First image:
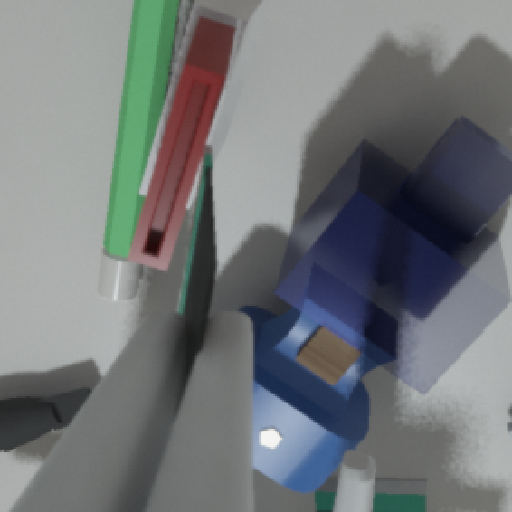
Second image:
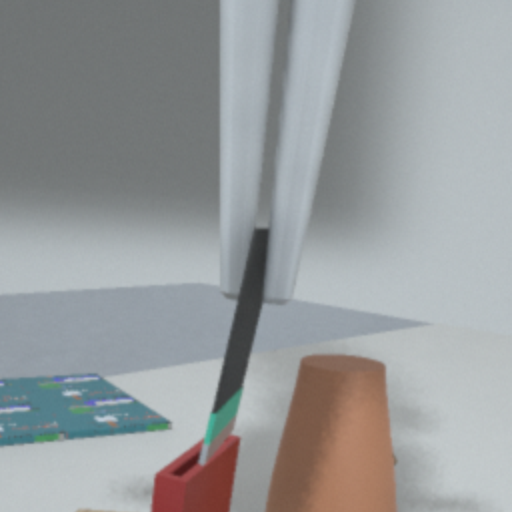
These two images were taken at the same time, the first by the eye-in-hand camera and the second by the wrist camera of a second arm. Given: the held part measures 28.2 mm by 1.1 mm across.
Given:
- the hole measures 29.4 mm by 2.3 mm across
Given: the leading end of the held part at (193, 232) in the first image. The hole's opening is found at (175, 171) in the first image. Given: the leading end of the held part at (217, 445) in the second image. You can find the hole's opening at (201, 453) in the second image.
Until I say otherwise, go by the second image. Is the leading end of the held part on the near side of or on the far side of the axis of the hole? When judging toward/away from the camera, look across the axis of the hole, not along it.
near side
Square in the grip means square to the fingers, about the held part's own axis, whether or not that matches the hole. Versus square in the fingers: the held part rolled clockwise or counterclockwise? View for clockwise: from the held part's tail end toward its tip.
clockwise
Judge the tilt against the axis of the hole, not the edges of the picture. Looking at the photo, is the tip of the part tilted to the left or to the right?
To the left.
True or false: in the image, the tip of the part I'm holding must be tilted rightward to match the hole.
True
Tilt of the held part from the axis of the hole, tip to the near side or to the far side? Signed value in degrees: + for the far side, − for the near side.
-2
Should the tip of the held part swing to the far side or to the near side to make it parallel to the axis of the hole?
far side
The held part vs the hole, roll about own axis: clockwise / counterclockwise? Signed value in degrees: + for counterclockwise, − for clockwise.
+7
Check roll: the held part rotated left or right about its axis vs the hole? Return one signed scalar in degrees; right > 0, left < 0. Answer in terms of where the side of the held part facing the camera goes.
+7
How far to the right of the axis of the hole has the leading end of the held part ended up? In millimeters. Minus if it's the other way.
+3
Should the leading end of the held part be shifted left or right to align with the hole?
left
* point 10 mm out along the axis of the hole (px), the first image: (168, 197)
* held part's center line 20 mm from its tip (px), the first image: (194, 288)
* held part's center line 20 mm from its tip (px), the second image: (239, 349)
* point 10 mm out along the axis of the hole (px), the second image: (207, 408)
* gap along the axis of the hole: 5 mm
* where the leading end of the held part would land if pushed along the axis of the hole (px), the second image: (214, 469)
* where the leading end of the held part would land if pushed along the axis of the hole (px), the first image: (196, 219)
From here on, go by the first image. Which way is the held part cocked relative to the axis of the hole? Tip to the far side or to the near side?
far side
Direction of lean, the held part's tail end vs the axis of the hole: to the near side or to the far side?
near side
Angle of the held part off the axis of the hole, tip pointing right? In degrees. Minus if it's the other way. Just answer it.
-4
